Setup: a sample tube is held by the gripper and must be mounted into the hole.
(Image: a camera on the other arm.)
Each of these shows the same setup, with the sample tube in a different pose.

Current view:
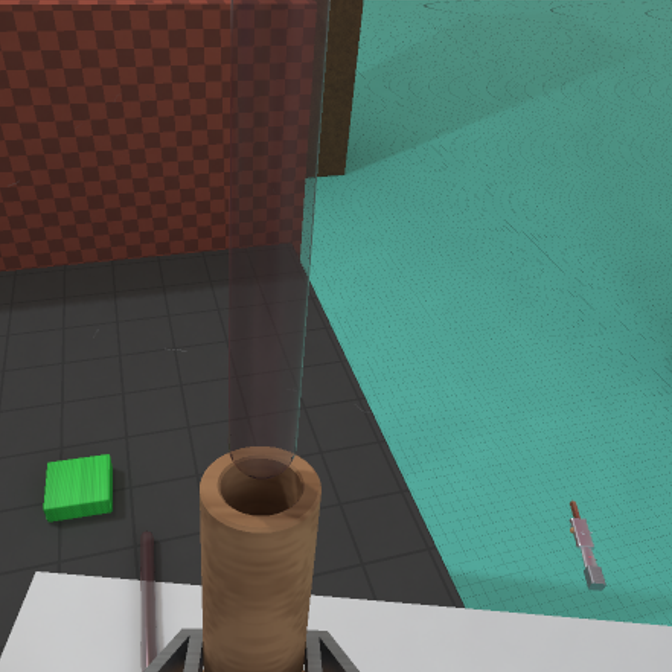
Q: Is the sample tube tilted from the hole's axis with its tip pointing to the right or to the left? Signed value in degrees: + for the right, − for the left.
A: 0
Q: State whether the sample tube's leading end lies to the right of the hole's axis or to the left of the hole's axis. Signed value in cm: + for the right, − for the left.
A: 0.0
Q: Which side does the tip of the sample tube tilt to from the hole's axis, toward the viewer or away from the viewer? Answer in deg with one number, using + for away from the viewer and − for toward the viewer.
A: 0
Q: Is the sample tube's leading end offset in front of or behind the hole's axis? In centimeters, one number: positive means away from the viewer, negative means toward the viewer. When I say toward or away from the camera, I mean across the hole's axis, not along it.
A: 0.0

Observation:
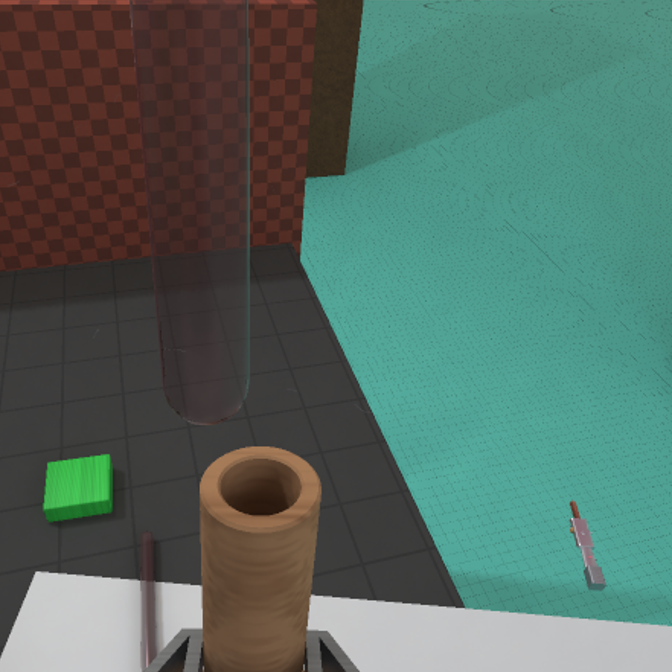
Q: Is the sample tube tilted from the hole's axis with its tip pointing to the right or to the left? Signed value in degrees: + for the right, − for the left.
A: 1
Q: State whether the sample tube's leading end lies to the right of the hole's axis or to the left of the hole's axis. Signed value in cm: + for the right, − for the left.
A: -0.6
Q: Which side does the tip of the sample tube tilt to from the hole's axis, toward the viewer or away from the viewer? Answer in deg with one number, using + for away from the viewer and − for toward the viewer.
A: 1
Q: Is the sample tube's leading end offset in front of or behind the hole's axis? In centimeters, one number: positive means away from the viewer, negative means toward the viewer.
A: -0.8

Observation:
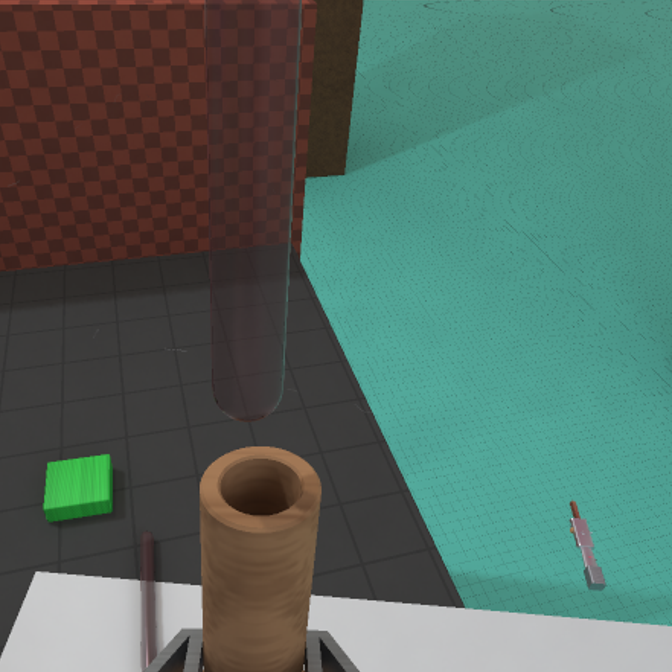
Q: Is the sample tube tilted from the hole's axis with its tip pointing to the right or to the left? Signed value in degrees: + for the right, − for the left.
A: 0
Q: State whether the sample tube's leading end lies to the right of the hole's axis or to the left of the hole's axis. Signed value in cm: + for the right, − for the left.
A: -0.2
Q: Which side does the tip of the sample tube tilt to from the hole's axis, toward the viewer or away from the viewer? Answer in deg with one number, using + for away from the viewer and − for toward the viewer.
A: 0
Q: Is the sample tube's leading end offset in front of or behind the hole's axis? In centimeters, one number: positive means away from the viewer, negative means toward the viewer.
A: 0.1
